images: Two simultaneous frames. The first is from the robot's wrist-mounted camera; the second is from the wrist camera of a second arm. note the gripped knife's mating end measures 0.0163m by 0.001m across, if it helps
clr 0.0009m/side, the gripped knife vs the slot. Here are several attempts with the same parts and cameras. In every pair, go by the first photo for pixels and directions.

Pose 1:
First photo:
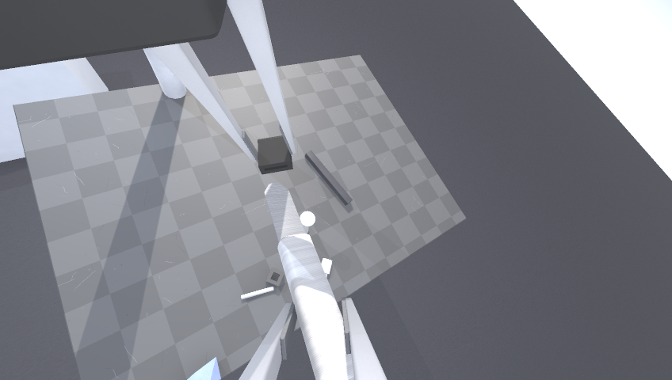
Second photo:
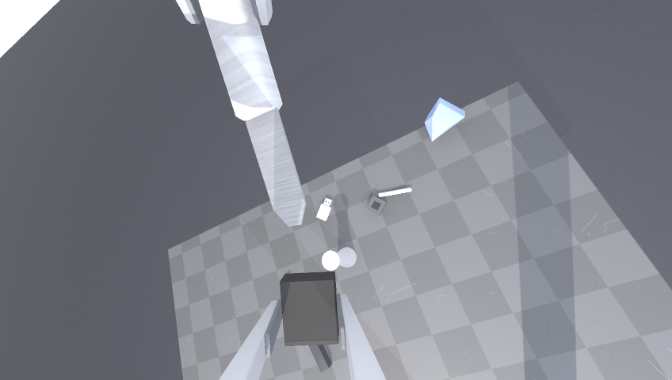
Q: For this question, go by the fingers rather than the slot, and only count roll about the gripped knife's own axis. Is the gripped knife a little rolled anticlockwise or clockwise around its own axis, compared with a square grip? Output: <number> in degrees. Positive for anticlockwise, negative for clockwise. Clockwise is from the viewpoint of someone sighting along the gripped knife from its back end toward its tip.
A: -22

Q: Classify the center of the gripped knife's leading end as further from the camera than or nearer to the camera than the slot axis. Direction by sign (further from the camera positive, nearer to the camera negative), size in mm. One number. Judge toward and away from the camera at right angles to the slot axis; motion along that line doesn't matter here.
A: -16.2

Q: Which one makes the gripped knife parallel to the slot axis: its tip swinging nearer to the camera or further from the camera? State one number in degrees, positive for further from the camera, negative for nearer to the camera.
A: -7

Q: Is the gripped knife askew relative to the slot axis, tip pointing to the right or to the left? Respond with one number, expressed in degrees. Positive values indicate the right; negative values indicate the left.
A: -11

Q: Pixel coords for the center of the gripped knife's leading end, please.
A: (273, 183)

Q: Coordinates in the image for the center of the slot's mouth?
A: (276, 167)

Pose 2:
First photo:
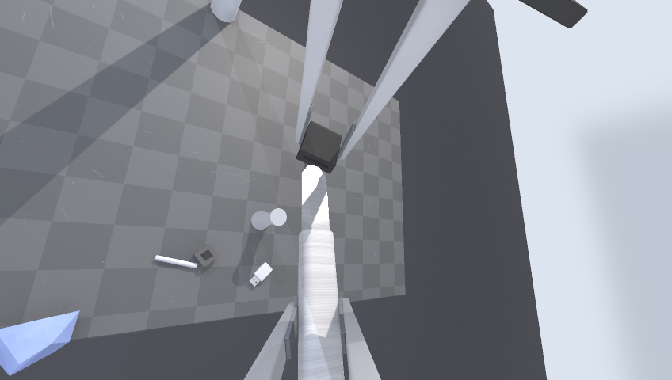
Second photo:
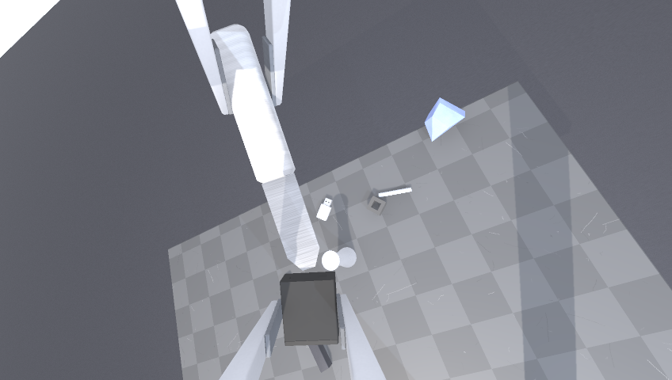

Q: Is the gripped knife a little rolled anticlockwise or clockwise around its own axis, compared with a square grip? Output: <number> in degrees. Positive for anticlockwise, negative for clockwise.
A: -25

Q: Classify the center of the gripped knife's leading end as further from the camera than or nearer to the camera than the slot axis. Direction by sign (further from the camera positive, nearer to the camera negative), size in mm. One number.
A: -0.1

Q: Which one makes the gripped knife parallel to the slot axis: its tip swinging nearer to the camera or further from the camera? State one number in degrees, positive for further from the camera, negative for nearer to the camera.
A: 2

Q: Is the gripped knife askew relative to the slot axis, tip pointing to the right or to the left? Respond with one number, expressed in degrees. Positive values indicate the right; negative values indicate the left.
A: -14

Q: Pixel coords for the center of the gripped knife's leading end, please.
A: (313, 165)

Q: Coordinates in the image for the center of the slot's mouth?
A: (315, 162)

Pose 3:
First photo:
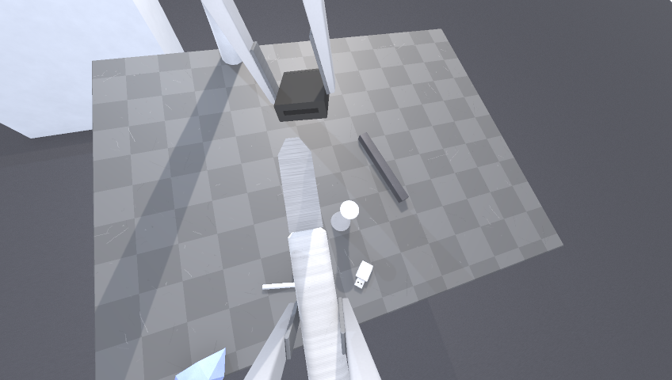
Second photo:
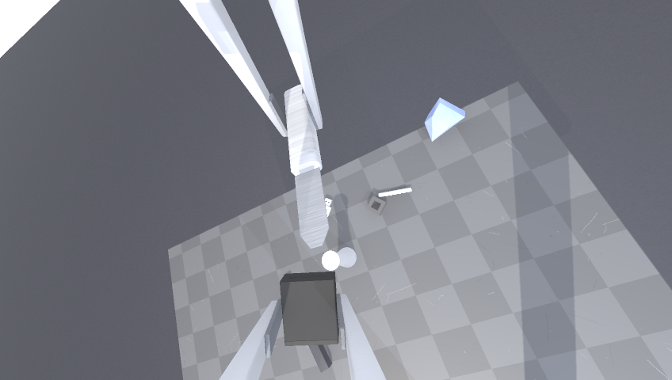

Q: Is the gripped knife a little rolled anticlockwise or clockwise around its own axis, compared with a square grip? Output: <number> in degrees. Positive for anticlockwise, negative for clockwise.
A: -9

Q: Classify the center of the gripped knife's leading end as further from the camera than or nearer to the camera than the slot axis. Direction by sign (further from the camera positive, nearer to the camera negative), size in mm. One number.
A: 6.8

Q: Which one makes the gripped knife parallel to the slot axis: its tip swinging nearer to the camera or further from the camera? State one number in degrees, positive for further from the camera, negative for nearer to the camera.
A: 27

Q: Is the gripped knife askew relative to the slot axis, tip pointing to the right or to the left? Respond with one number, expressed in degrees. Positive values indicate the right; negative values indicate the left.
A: -19

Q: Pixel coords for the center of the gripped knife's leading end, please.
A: (292, 138)

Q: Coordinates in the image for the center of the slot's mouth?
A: (300, 111)

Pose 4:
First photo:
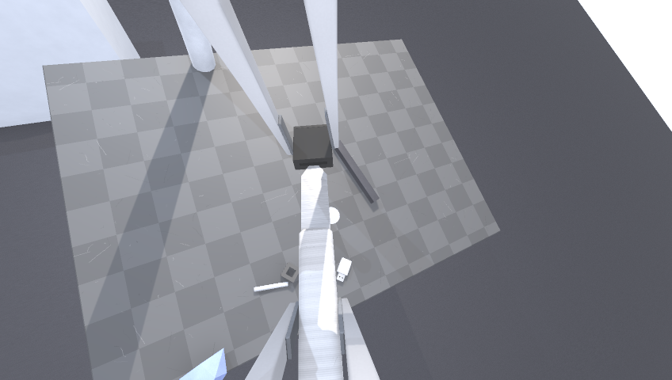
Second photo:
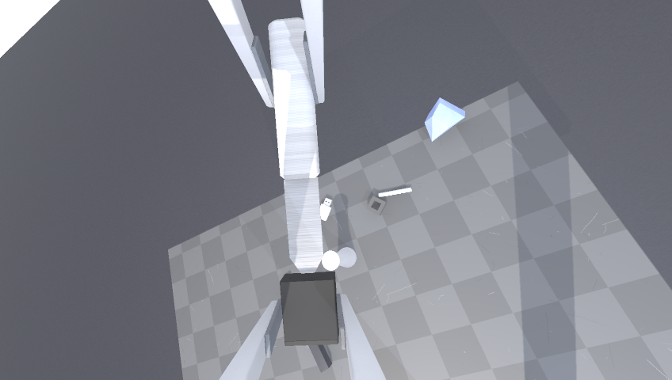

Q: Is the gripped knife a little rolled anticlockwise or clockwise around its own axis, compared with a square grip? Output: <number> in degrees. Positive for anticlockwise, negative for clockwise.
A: 0

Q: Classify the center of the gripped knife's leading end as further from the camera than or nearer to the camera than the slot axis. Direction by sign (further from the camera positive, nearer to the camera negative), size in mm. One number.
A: 0.0

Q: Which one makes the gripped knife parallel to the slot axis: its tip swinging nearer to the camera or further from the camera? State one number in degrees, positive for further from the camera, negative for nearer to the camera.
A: 0

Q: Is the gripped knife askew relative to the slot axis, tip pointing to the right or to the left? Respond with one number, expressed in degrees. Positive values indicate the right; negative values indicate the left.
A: 0

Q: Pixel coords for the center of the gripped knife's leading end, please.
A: (313, 165)

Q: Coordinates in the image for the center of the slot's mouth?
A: (313, 163)
